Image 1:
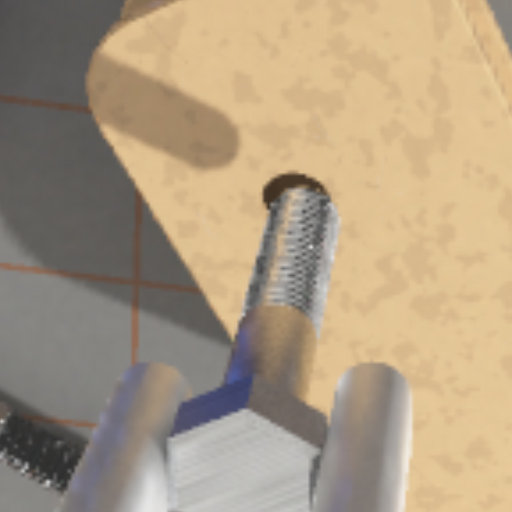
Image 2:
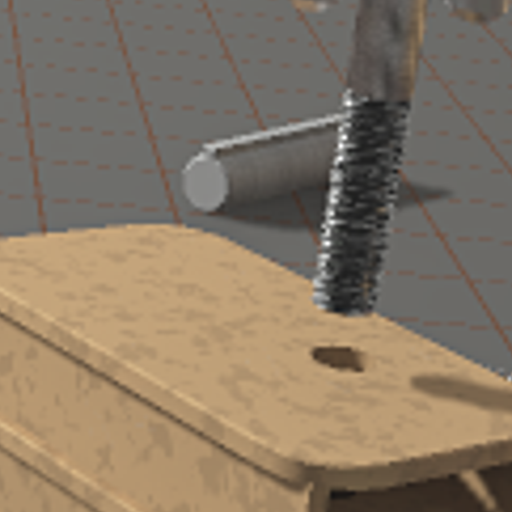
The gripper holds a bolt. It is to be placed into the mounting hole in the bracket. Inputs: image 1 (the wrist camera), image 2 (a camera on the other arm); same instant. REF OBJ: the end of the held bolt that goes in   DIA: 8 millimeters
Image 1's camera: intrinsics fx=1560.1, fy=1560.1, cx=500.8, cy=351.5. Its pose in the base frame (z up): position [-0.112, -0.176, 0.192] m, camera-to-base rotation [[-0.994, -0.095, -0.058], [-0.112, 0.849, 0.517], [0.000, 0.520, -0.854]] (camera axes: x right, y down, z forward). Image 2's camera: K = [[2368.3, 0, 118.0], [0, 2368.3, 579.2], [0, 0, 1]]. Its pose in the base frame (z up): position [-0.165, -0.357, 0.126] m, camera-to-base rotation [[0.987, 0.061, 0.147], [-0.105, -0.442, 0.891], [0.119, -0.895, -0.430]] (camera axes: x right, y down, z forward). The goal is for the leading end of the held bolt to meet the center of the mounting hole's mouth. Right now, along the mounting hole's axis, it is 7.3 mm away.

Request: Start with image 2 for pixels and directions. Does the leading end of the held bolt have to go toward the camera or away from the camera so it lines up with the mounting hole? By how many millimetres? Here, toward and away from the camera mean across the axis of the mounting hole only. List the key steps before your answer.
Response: Image 2: tip at (343, 306), mounting hole at (344, 358)
Image 1: tip at (304, 218), mounting hole at (295, 206)
Let g be the gap along the axis, d the offset away from image 2's camera, and s the offset to the right in image 2
s ≈ -1.1 mm
In image 2 it looks 6.0 mm out along the axis: 0.94 g + 0.33 d = 6.0
In image 1 it looks 1.0 mm out along the axis: 0.45 g + 0.89 d - 0.06 s = 1.0
Solving: g = 7.3 mm, d = -2.6 mm
Answer: Away, 2.6 mm
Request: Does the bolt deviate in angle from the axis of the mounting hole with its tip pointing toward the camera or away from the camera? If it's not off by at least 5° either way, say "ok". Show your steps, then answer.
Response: Tip at (343, 306)
30 mm back along its center line: (385, 54)
If it were straight, that would be at (386, 54)
The difference has a component of 0.1 px toward the camera
At about 1.94 px/mm, that's 0.1 / 1.94 = 0.1 mm
Its tail end leans asin(0.1 / 30) = 0° that way
Answer: ok
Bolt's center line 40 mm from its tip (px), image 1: (258, 421)
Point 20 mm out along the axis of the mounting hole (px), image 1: (273, 291)
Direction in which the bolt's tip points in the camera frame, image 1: [-0.01, -0.52, 0.85]
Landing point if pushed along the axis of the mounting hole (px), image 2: (334, 364)
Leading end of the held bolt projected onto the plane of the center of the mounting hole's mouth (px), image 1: (311, 189)
